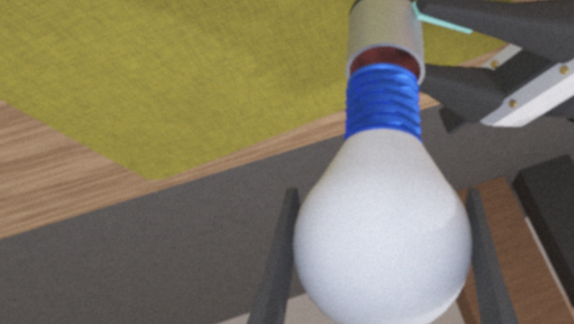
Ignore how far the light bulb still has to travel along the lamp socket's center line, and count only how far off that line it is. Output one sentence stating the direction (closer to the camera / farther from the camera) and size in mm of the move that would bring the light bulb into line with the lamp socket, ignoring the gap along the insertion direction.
Move it 4.8 mm farther from the camera.
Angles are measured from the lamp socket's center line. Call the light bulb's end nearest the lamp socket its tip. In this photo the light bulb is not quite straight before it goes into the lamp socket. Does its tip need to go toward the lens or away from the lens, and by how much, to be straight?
Away from the lens, 7°
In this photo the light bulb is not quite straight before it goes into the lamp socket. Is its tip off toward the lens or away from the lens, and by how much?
Toward the lens, 7°
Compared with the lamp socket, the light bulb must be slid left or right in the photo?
Right
